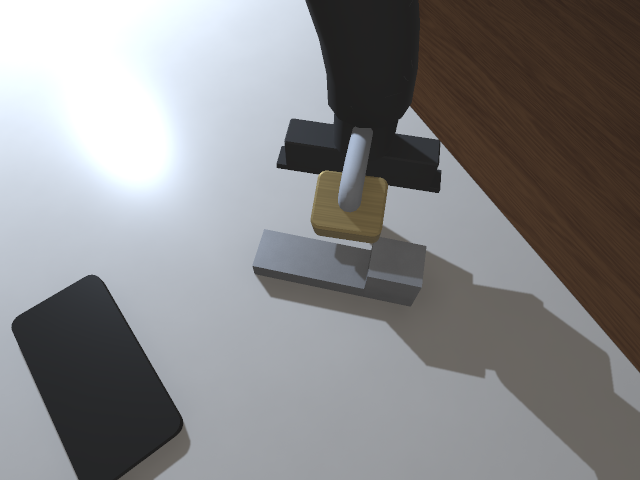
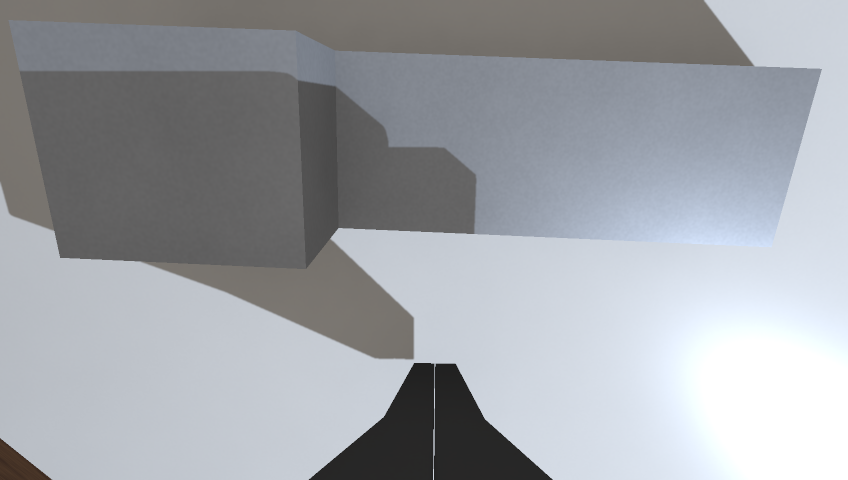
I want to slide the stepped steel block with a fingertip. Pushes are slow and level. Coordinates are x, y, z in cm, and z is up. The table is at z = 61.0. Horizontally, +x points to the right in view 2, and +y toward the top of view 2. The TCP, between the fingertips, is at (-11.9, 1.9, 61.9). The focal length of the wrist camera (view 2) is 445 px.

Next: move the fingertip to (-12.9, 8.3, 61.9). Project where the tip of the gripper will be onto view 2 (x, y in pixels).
(395, 139)

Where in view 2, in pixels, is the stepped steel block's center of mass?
(393, 145)

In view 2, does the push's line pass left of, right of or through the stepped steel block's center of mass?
Through it

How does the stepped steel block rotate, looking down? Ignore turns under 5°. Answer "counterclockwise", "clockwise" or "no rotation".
no rotation
